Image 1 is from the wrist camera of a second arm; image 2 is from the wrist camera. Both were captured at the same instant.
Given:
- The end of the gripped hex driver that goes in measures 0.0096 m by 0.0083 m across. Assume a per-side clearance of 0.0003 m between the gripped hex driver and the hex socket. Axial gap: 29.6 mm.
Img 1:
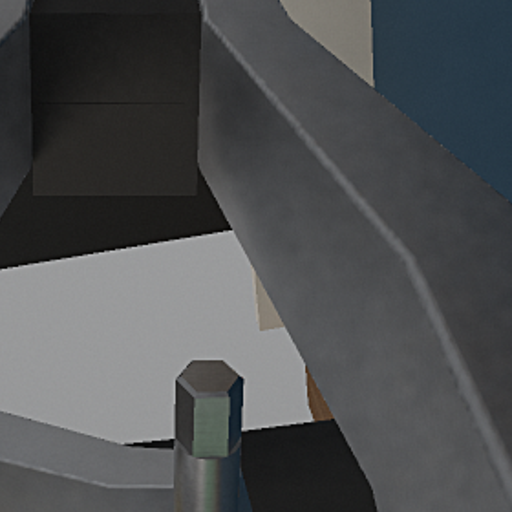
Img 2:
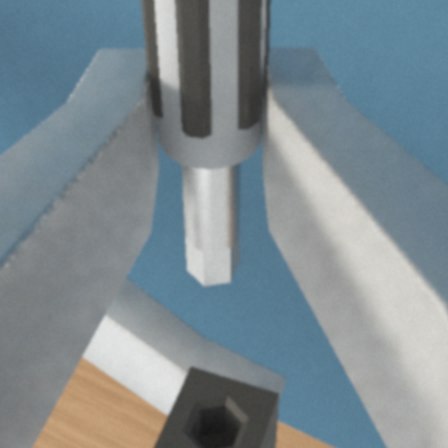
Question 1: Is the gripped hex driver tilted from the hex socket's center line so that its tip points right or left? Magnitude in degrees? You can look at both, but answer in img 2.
0.0°
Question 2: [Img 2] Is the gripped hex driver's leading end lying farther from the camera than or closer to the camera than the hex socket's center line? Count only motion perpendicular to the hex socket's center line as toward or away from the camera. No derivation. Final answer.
farther
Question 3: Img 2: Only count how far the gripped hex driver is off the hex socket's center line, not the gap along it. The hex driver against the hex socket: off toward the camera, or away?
away
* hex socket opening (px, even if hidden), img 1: (116, 164)
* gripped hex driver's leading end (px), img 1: (209, 375)
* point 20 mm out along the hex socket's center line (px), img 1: (115, 295)
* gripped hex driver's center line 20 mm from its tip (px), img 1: (206, 494)
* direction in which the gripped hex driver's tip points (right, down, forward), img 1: [0.02, -0.96, -0.27]
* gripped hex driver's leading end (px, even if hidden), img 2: (213, 268)
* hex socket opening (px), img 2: (216, 424)
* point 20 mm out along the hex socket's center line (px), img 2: (214, 366)
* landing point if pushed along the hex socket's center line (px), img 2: (215, 360)
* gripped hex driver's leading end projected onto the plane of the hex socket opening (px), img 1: (216, 180)
